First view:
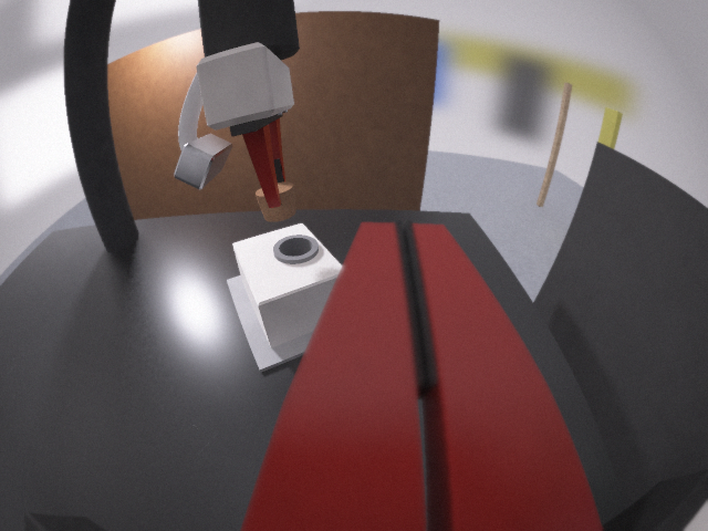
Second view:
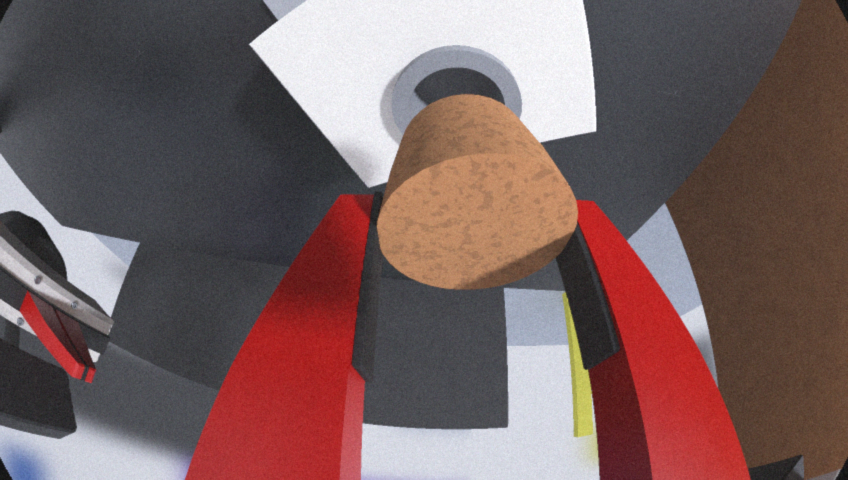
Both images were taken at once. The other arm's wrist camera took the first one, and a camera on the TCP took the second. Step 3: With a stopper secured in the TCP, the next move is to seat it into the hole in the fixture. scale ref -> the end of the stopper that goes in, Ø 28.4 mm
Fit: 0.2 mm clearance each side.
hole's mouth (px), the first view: (295, 246)
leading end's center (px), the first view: (280, 214)
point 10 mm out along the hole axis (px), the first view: (294, 236)
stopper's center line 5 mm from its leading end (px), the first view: (278, 209)
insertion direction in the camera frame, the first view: [-0.02, 0.79, 0.61]
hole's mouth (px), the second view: (457, 110)
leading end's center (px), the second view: (464, 152)
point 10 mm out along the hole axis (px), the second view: (458, 129)
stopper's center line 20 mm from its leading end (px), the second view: (478, 227)
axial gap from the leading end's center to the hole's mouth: 31 mm
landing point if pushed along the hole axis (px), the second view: (459, 82)
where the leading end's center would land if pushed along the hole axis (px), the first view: (284, 247)

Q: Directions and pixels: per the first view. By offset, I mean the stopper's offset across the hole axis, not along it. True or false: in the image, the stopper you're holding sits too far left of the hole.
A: True

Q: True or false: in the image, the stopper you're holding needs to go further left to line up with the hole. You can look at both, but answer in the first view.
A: False

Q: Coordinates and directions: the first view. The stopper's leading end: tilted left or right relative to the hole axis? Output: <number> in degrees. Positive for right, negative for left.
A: +6

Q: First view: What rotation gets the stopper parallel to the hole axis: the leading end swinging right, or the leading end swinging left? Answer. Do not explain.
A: left

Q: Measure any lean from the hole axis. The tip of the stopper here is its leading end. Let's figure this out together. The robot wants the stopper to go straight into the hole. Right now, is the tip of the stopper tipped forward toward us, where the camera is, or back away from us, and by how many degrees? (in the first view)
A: Forward toward us, 4 degrees.

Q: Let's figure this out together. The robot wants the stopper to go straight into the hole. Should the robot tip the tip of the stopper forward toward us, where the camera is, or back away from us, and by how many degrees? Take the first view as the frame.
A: Back away from us, 4 degrees.

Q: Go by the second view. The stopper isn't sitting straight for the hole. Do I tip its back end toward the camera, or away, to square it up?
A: Away
